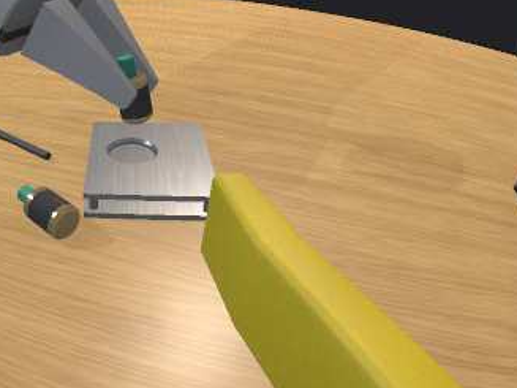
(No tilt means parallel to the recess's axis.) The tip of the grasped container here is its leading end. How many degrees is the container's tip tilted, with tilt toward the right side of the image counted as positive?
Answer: 12.0°

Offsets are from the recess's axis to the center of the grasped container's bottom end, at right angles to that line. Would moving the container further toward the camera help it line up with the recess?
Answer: Yes

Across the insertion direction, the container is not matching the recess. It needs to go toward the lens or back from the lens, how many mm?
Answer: Toward the lens, 4 mm.

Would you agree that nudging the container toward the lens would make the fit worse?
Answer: No

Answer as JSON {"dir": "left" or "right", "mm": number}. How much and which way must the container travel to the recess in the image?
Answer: {"dir": "left", "mm": 3}

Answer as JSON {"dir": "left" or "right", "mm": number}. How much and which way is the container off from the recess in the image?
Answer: {"dir": "right", "mm": 3}
